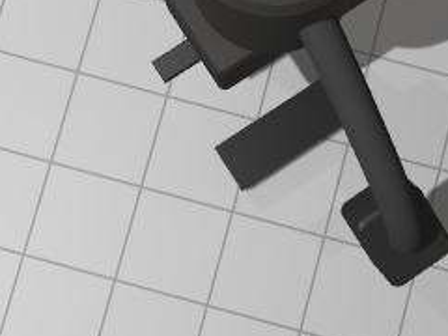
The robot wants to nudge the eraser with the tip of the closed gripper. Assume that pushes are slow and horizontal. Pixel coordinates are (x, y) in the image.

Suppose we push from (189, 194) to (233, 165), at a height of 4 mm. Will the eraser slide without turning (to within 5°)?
Yes
